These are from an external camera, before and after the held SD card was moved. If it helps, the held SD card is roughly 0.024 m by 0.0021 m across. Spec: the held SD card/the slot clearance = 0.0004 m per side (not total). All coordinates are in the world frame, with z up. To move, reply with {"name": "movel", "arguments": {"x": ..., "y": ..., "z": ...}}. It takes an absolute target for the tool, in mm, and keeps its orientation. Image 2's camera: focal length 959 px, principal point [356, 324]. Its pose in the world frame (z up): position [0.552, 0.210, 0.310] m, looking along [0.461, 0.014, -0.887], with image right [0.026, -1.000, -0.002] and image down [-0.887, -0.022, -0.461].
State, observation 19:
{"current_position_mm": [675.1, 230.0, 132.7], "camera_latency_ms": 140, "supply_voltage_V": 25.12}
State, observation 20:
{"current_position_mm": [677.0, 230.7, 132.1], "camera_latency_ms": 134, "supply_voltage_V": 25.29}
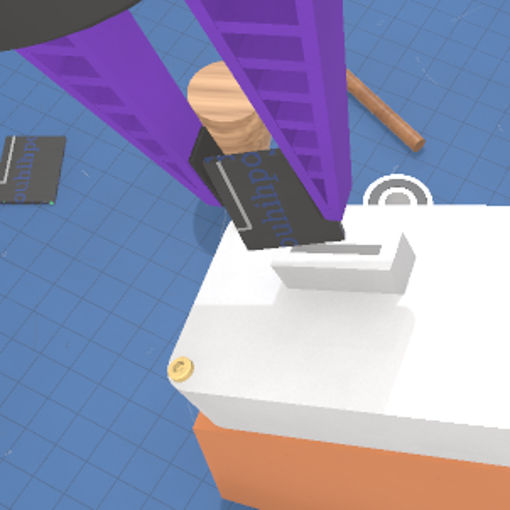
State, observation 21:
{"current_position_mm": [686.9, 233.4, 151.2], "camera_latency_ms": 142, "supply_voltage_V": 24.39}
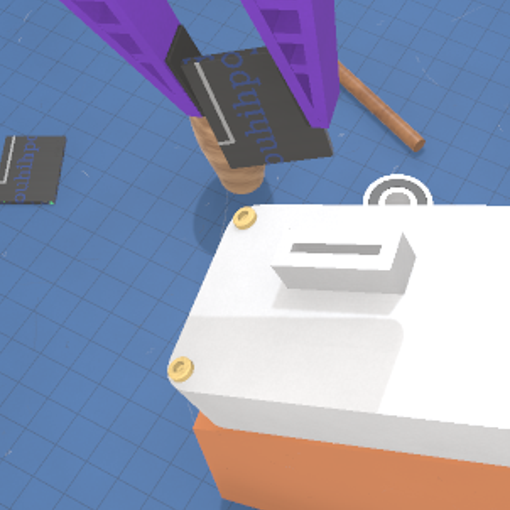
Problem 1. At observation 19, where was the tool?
[675.1, 230.0, 132.7]
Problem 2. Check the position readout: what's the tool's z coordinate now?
151.2 mm
